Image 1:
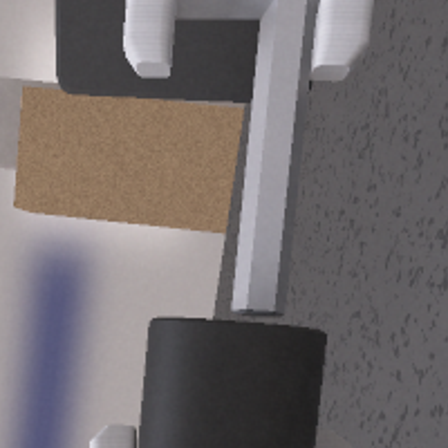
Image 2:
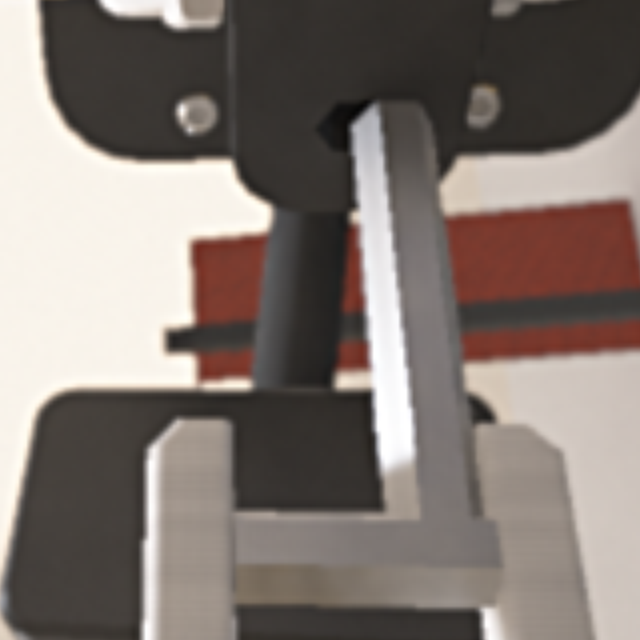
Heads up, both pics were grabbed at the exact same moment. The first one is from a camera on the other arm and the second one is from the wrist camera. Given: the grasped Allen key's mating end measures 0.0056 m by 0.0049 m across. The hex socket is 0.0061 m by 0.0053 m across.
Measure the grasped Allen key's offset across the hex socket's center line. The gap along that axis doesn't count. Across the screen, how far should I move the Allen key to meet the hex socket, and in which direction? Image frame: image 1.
2.0 mm to the left
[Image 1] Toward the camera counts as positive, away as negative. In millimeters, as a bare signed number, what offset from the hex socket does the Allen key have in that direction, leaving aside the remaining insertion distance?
-2.3
